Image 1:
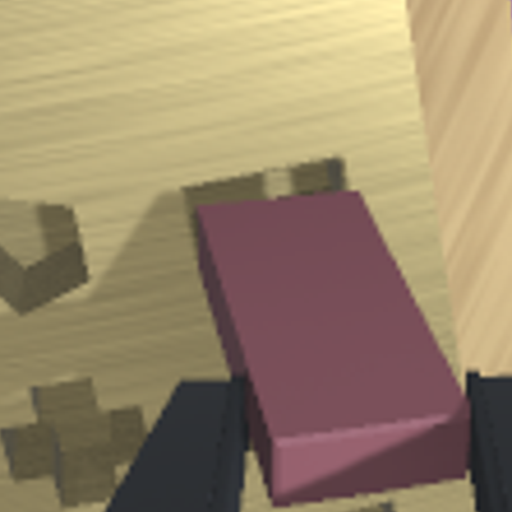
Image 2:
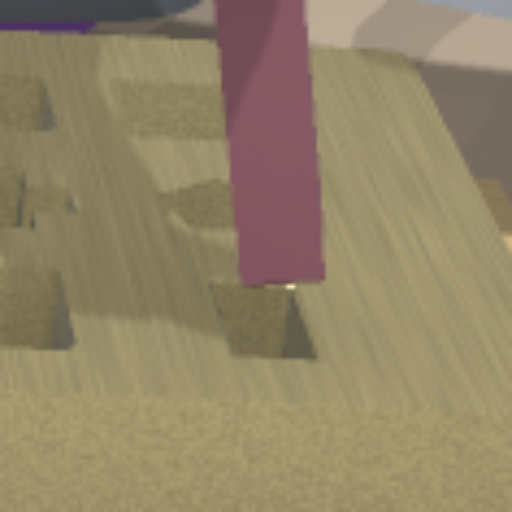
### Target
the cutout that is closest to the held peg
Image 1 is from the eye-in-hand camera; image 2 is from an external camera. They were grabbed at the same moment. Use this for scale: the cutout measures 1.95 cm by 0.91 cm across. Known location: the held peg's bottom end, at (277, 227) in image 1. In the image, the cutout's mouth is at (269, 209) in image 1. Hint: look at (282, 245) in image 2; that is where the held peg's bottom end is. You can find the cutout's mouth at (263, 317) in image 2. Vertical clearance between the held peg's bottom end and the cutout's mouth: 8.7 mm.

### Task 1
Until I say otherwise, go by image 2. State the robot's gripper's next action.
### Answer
Swing the held peg's rear end 11 degrees right and 5 degrees away from the camera, pivoting on its tip. Roll it 8 degrees counterclockwise, as seen from its rear end. Shift the held peg 1 mm left. Then push it straight in.
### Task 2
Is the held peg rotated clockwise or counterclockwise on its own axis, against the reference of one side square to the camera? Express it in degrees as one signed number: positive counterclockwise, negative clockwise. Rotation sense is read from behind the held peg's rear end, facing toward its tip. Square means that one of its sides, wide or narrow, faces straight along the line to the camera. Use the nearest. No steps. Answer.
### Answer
-2
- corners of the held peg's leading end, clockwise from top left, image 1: (200, 206), (352, 191), (351, 246), (202, 262)
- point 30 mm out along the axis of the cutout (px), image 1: (307, 308)
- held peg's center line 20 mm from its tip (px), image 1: (317, 326)
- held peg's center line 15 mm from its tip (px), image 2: (271, 119)
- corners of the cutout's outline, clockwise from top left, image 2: (210, 278), (291, 282), (319, 358), (235, 354)
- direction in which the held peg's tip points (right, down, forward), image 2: [0.16, 0.88, 0.44]
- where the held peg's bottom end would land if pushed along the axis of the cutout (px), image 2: (272, 317)
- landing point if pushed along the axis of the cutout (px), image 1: (267, 202)
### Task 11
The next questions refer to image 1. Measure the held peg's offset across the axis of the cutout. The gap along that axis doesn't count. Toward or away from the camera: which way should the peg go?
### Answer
Away from the camera
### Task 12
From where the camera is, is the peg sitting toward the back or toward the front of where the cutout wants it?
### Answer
front
